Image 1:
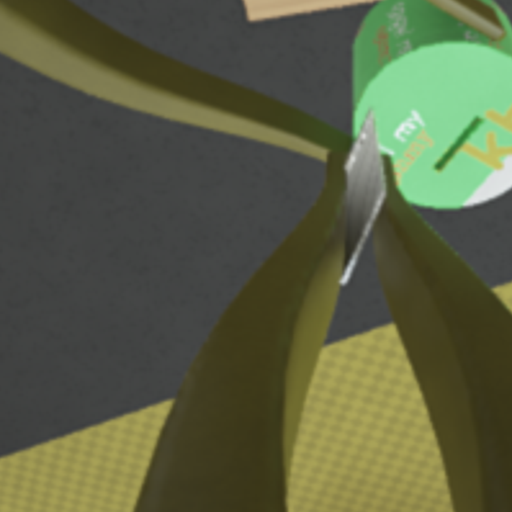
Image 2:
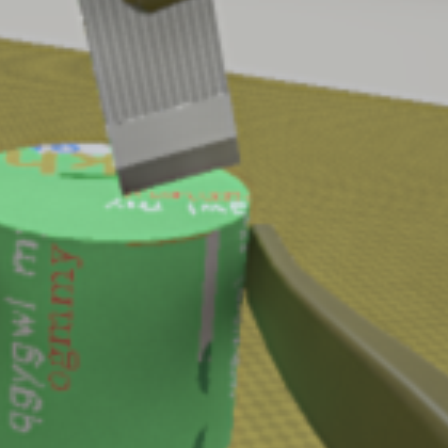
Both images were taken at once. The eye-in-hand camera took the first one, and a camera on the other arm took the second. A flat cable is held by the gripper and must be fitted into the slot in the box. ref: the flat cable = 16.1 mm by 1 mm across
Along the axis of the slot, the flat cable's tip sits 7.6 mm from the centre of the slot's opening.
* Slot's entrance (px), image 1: (457, 144)
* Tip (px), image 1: (357, 139)
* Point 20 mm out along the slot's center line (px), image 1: (470, 198)
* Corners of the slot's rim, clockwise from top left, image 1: (476, 116), (483, 120), (439, 172), (432, 168)
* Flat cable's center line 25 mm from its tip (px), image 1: (360, 177)
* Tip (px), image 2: (180, 178)
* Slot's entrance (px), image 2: (115, 177)
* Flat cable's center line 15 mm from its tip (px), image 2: (160, 71)
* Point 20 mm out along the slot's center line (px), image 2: (121, 50)
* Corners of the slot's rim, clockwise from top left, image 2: (60, 173), (170, 177), (171, 181), (60, 177)
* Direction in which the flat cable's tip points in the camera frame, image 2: [0.21, 0.92, 0.33]
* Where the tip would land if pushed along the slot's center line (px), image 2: (177, 234)
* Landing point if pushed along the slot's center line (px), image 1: (357, 120)
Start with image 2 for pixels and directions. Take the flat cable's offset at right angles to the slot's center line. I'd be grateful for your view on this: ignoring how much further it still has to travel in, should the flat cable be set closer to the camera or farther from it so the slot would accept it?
farther
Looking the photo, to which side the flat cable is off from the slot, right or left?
Right
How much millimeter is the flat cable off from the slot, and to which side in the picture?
9.1 mm to the right
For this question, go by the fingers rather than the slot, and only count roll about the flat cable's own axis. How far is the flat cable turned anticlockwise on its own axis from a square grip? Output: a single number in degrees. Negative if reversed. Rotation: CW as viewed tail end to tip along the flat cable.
-21
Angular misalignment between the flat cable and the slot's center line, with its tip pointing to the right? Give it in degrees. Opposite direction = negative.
13
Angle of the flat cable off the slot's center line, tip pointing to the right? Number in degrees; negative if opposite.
13
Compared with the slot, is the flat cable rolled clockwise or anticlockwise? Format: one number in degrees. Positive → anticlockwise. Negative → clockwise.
10
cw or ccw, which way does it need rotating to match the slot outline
cw
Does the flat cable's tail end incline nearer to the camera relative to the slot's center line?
Yes
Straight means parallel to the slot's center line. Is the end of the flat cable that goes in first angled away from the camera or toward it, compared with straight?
away
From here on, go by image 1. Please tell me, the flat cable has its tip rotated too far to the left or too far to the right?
Too far to the left.
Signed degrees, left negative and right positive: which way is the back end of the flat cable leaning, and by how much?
+3°
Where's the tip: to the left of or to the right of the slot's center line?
Left
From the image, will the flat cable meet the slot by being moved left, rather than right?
No
